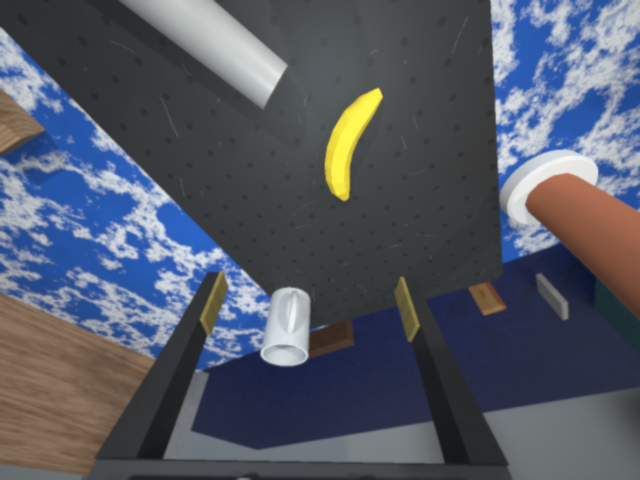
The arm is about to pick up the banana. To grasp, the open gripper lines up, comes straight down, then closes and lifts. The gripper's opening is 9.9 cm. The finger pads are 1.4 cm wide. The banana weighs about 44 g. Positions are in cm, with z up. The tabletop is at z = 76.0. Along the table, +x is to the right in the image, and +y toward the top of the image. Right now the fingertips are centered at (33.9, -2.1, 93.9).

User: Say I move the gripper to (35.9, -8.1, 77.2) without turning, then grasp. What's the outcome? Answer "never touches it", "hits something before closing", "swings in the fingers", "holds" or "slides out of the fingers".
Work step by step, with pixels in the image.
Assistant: Open fingertips: (293, 209) and (372, 212)
Their height above the table: 1.2 cm
Way in: clear.
Between the pads: nothing. They close 1.1 cm to the side of it.
Answer: never touches it
